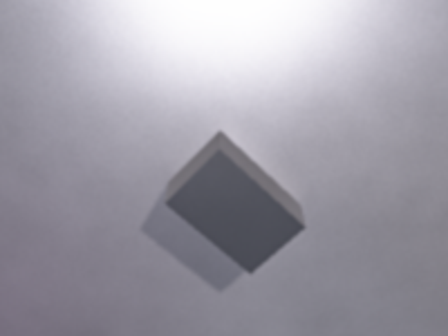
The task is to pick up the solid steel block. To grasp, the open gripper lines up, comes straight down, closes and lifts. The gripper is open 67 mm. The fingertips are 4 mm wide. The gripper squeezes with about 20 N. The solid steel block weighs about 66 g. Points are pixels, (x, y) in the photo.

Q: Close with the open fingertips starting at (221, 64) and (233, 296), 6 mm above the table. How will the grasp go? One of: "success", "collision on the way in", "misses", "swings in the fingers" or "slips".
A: success
